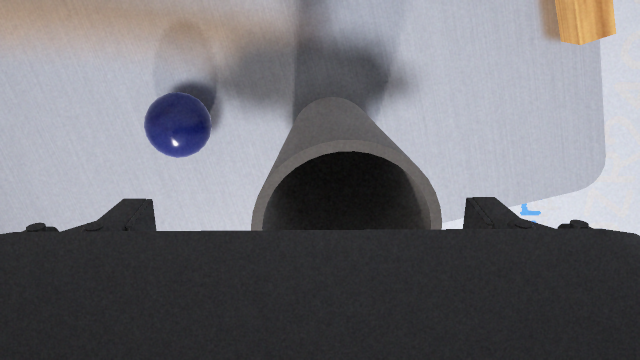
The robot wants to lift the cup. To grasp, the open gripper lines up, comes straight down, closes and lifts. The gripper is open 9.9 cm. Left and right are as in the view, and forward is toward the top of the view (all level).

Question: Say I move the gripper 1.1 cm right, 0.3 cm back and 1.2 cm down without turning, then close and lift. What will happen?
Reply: It's held firmly, and lifts cleanly.

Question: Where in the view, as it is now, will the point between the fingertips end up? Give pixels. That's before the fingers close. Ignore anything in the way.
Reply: [342, 209]
